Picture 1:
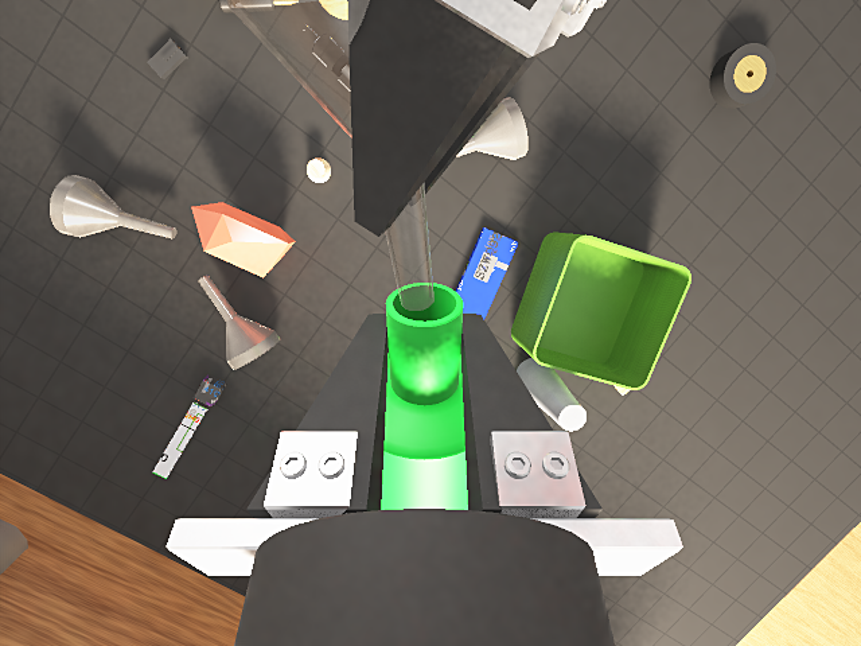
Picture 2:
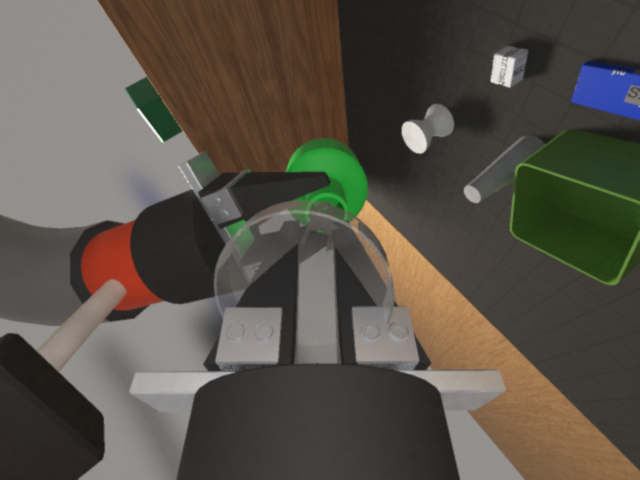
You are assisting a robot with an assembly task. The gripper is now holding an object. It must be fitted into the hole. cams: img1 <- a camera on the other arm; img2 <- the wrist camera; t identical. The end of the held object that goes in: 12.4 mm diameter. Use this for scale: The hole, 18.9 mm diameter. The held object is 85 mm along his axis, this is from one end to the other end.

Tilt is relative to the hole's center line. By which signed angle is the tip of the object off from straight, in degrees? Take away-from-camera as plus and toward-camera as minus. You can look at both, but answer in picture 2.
+5°

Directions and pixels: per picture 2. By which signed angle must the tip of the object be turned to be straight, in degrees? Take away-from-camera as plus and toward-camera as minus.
-5°

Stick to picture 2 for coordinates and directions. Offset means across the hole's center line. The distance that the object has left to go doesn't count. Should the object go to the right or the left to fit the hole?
It should go to the right.

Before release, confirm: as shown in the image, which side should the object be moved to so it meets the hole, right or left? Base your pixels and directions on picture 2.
Right

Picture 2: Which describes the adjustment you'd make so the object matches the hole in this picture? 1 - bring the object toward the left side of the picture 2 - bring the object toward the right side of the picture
2

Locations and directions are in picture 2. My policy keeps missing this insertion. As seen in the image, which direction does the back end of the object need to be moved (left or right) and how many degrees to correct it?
Right, 6 degrees

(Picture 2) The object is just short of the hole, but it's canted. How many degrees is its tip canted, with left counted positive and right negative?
-6°

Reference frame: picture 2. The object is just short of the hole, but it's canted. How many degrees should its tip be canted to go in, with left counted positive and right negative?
+6°

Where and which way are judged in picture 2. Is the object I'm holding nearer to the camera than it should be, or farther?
It's nearer than it should be.
